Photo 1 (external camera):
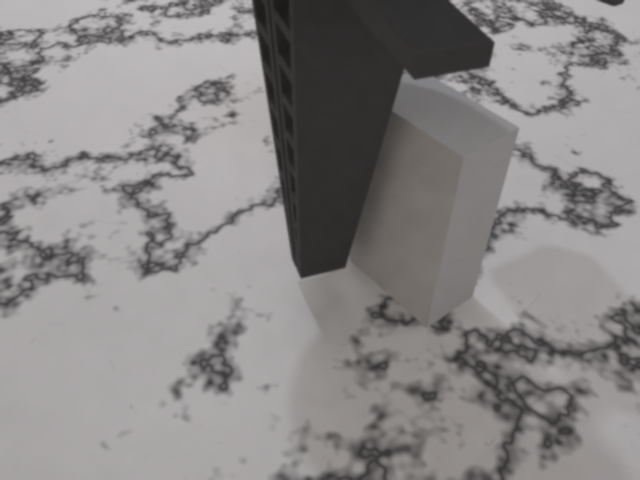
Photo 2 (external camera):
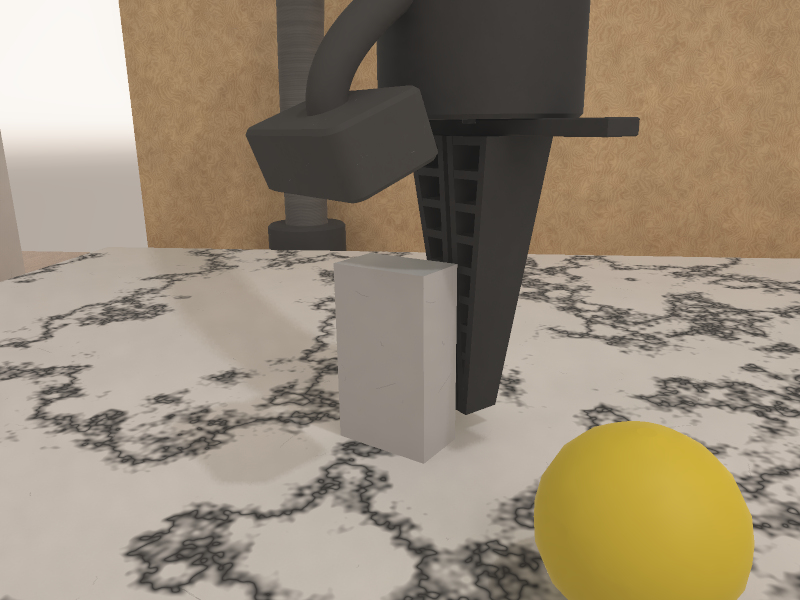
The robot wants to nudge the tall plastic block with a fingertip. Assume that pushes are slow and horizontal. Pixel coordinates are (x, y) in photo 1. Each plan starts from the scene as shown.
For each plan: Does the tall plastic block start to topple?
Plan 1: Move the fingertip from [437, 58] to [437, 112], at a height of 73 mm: Yes
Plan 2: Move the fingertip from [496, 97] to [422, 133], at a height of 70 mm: Yes
